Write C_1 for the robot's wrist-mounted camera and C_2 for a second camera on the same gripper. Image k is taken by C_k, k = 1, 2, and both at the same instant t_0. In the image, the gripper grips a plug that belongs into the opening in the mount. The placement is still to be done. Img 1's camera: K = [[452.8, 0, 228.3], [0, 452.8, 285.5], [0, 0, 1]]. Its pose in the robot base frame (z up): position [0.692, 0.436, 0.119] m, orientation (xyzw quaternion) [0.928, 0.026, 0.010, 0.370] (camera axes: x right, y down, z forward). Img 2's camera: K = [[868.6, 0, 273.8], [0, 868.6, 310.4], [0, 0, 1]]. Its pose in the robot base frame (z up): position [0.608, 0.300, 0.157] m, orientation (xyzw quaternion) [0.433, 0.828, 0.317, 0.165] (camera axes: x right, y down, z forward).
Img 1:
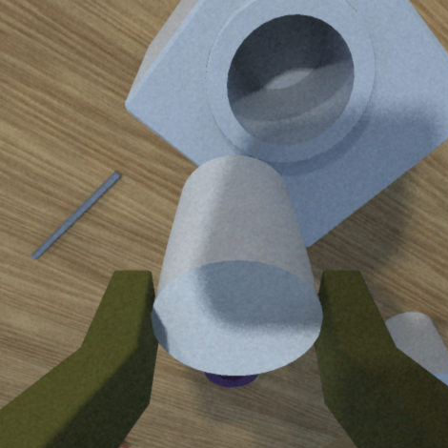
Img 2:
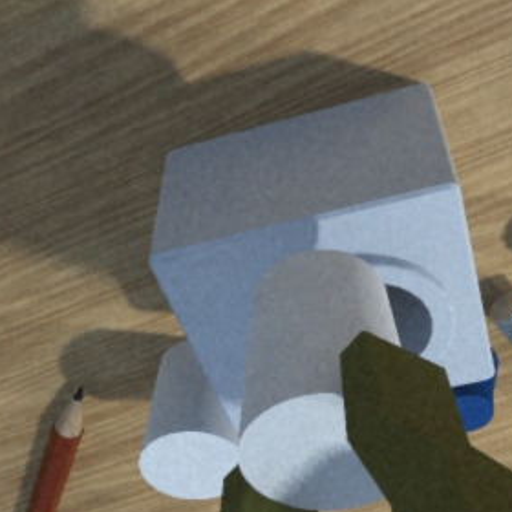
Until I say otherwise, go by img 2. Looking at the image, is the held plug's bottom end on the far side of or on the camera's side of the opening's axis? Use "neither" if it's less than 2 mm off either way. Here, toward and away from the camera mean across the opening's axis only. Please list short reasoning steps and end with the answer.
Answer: Img 2: leading end at (320, 301), opening at (368, 332)
Img 1: leading end at (234, 205), opening at (290, 86)
Let g be the gap along the axis, d the offset away from img 2's camera, and s the offset to the right in img 2
s ≈ -9.7 mm
In img 2 it looks -7.2 mm out along the axis: 0.69 g + 0.72 d + 0.03 s = -7.2
In img 1 it looks -20.0 mm across the axis (right is positive): 0.95 d - 0.32 s = -20.0
Solving: g = 15.4 mm, d = -24.3 mm
Final answer: camera's side
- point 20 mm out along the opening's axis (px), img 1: (299, 122)
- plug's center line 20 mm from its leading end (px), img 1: (235, 257)
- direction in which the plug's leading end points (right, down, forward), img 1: [0.00, -0.69, 0.73]
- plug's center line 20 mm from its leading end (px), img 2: (324, 373)
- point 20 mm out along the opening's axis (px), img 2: (375, 395)
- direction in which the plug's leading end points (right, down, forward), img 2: [0.00, -0.67, 0.75]
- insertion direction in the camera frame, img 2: [0.00, -0.67, 0.75]
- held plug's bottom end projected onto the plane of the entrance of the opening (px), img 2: (317, 254)
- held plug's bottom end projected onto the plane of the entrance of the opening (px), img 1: (234, 173)
